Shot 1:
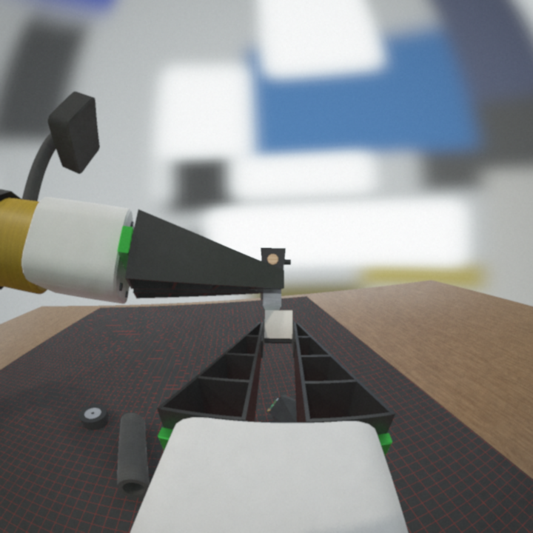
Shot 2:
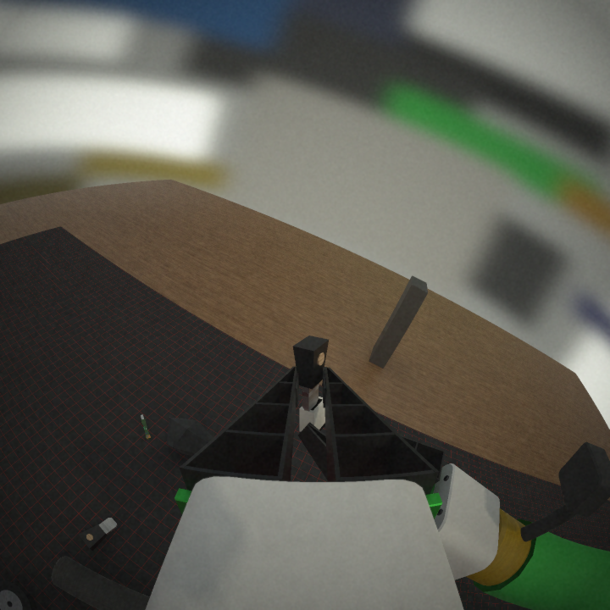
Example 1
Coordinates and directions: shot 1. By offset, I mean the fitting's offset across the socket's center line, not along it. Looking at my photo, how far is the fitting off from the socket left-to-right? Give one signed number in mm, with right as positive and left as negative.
-5 mm
